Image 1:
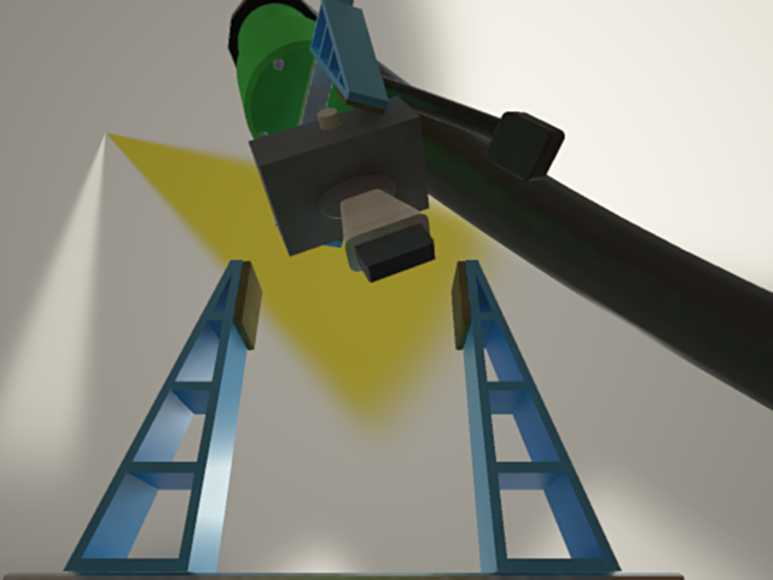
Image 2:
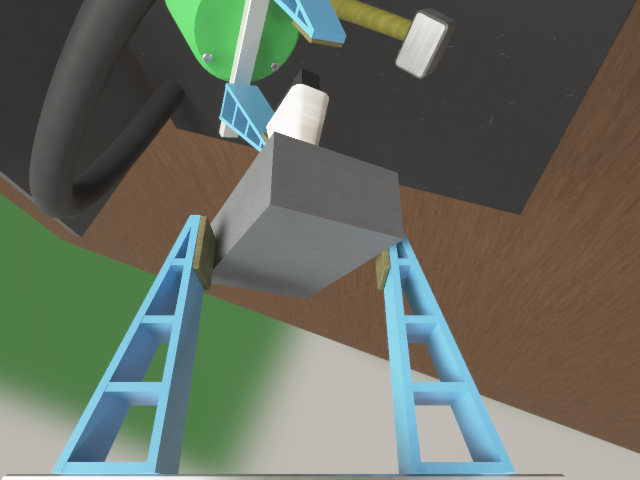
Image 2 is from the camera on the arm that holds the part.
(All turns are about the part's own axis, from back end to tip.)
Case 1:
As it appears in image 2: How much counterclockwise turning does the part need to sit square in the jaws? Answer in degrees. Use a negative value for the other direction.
28
